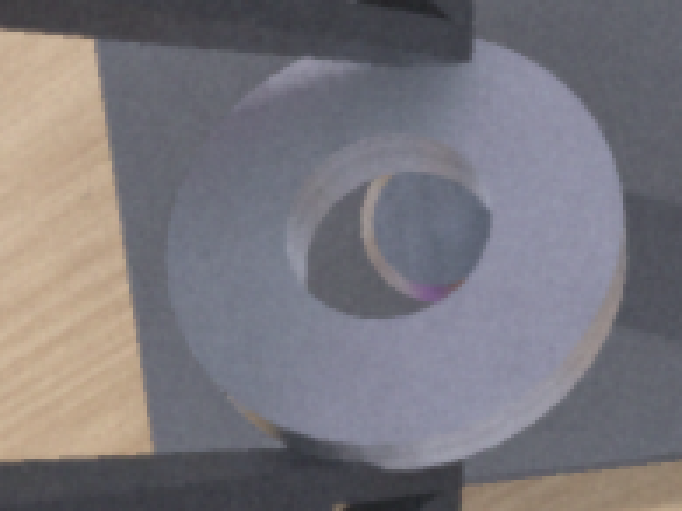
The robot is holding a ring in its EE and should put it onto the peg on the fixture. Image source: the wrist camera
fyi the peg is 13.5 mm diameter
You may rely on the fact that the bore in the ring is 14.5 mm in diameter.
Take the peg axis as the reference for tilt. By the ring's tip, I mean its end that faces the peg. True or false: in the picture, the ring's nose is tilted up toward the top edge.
False

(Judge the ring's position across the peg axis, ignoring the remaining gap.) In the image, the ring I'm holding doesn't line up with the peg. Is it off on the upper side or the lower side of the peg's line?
lower

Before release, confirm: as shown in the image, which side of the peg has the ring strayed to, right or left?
Right

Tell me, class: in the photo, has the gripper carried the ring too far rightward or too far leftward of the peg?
It has carried it too far rightward.

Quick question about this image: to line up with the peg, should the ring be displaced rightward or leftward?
It should be displaced leftward.
